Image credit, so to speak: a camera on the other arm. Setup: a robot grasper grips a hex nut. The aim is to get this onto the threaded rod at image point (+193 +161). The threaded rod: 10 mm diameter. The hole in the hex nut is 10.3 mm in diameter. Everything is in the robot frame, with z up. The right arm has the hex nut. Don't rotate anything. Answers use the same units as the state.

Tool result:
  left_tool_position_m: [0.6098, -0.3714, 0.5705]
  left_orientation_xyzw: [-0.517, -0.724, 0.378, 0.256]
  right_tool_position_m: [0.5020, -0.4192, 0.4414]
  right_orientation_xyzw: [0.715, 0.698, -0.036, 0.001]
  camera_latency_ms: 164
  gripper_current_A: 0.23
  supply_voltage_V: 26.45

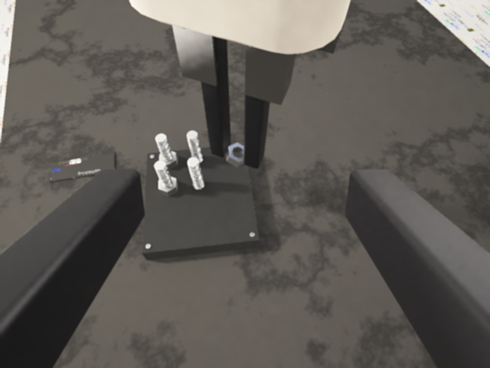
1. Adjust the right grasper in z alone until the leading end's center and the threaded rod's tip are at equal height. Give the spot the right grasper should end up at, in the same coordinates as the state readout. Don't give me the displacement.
[0.5020, -0.4192, 0.4345]
